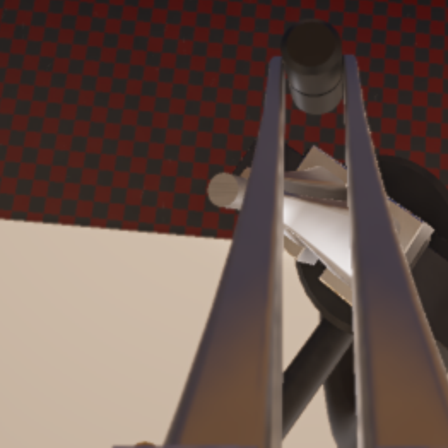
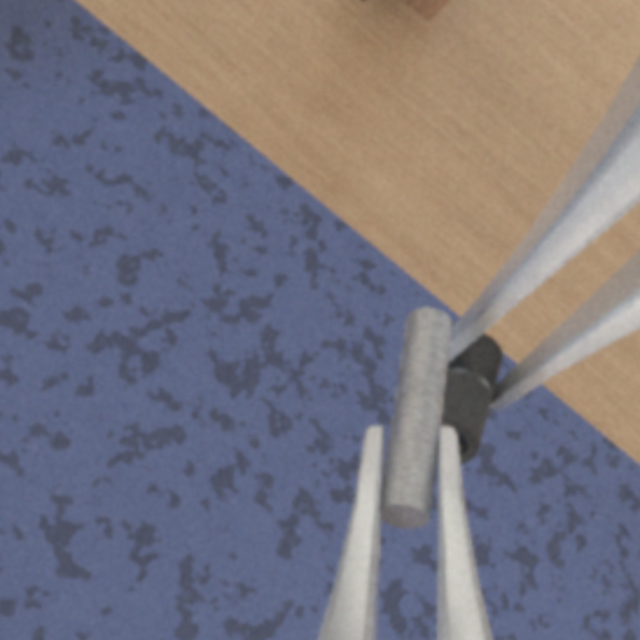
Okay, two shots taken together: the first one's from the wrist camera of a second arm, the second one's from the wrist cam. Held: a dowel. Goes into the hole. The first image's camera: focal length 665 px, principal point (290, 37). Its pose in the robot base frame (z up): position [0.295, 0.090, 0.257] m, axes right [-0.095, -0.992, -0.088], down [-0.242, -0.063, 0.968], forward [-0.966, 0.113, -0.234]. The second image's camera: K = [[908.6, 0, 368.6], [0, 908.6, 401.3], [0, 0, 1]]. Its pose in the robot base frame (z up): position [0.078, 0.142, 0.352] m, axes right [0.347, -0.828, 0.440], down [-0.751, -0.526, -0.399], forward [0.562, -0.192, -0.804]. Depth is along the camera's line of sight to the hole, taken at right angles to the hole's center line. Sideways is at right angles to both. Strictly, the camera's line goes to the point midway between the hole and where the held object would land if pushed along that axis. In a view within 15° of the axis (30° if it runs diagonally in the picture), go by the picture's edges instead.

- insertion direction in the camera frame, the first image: [-0.08, -0.39, -0.92]
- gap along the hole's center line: 3 mm
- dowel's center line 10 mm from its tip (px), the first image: (242, 193)
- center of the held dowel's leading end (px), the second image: (429, 322)
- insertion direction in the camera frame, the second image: [0.27, -0.68, 0.68]
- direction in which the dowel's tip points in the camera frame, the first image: [-0.31, -0.29, -0.91]
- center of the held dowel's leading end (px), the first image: (223, 189)
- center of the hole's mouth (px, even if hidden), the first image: (317, 89)
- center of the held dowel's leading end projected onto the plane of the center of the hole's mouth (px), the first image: (220, 187)
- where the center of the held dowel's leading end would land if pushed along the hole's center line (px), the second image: (433, 310)

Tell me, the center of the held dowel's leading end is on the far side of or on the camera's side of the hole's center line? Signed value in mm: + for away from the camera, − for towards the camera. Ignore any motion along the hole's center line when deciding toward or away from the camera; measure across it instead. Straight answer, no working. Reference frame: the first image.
-10

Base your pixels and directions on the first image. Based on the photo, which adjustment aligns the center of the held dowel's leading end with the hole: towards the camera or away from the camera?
away

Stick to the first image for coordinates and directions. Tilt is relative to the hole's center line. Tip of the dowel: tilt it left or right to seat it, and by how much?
Right by 15°

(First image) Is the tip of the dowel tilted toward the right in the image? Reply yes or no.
no
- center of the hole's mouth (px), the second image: (446, 442)
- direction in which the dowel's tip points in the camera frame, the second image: [0.14, -0.83, 0.53]

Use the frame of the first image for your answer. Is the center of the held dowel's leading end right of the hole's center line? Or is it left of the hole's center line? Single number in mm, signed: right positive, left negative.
-25

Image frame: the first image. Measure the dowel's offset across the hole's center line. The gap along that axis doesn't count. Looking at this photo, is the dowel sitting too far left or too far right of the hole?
It's sitting too far left.
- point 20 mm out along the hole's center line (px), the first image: (320, 117)

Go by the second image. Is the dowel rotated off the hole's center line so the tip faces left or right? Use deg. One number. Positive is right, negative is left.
-10

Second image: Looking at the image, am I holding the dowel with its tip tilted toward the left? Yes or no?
Yes
